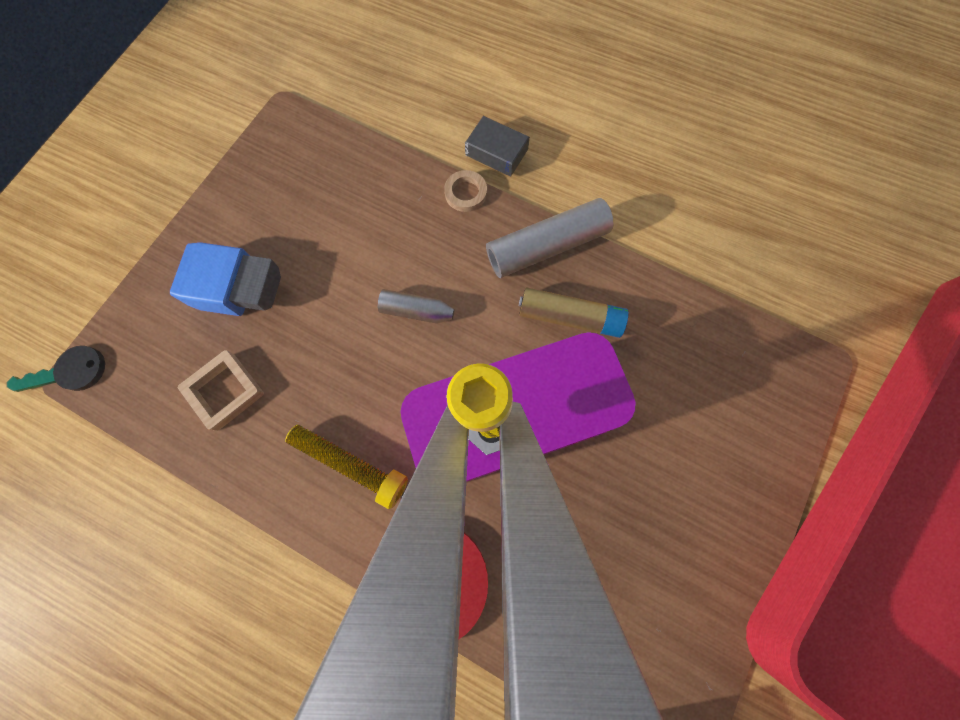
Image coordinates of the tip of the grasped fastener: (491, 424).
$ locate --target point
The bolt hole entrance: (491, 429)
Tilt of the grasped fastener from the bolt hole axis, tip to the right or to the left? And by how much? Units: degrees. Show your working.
Tip at (491, 424)
50 mm back along its center line: (481, 399)
If it were straight, that would be at (495, 399)
The difference has a component of 14.1 px to the left
At about 4.08 px/mm, that's 14.1 / 4.08 = 3.5 mm
Its back end leans asin(3.5 / 50) = 4° that way, so its tip points to the right
So: 4° right
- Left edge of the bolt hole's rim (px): (477, 429)
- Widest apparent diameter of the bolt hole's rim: 27 px
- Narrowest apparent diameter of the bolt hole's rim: 27 px
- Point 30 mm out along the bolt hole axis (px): (492, 418)
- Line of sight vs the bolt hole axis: 6°

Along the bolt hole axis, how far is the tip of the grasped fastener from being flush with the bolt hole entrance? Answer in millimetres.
Unclear when looking along the axis: about 2 to 21 mm. A look from the side would help.
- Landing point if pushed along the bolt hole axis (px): (490, 429)
